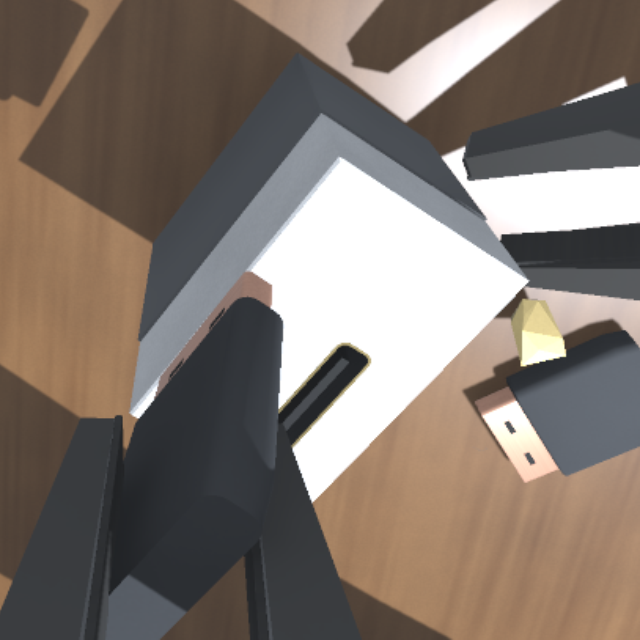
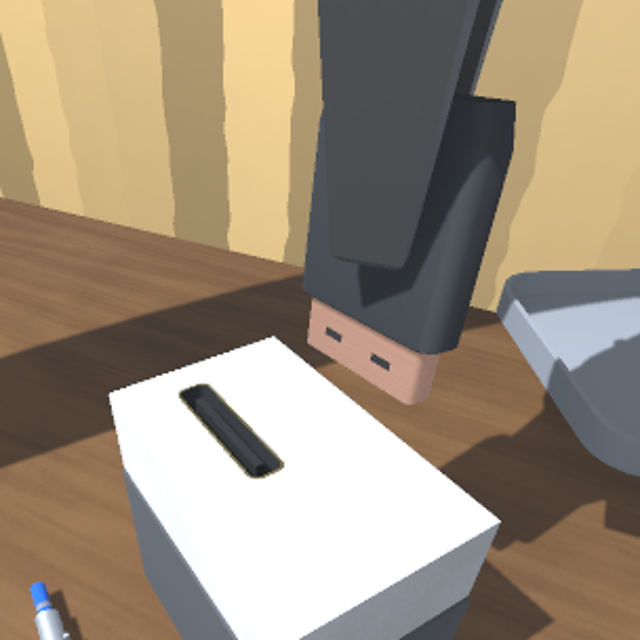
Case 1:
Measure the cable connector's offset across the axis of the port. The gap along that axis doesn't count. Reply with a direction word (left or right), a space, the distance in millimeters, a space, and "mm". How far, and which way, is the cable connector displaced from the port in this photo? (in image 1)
left 16.8 mm
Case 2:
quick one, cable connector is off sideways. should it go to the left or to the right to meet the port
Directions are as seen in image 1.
to the right
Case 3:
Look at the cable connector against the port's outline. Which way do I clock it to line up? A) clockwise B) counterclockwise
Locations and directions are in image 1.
A
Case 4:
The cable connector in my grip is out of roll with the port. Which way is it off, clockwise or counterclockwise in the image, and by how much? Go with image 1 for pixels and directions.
Counterclockwise, by 2°.
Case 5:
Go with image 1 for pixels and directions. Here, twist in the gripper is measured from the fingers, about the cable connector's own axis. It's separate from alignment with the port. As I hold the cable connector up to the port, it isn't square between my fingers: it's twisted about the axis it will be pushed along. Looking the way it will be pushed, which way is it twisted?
Clockwise
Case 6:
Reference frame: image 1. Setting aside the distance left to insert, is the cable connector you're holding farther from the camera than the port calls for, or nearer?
Nearer
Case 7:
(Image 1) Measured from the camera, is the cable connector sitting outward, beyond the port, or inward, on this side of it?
Inward
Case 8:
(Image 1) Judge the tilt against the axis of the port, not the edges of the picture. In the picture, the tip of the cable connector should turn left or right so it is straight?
left
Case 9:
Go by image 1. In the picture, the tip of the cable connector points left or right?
right
